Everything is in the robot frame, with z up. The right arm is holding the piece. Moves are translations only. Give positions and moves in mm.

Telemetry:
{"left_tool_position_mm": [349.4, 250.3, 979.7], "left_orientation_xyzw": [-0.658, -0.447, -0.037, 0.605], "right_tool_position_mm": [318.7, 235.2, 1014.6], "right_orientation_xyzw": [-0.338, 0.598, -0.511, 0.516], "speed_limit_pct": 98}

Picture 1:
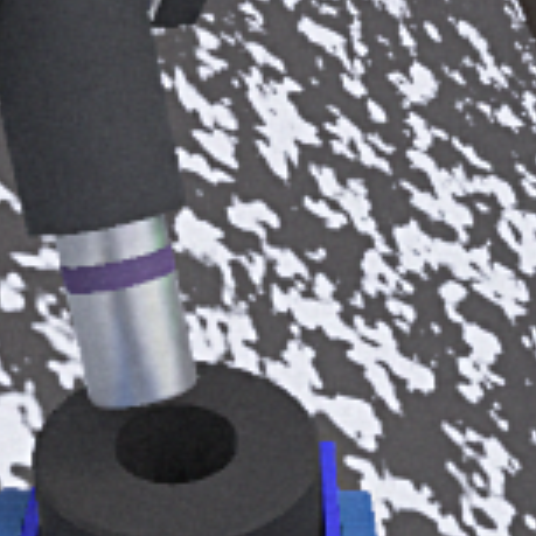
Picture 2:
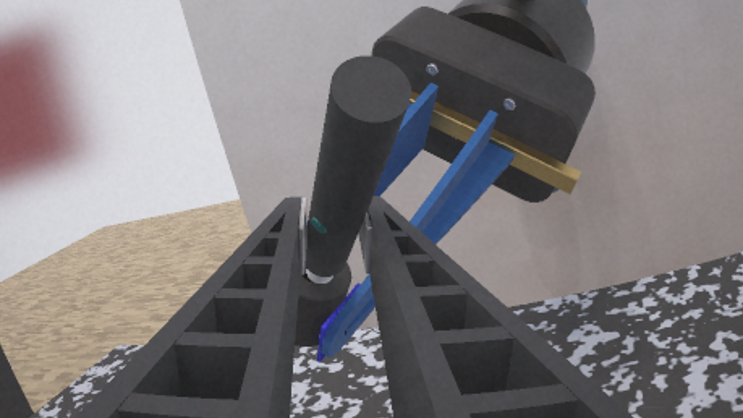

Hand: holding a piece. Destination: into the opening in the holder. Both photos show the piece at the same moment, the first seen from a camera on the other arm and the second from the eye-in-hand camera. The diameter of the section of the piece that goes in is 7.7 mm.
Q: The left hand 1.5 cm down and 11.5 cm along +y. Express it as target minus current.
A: [0.0, 115.0, -15.0]
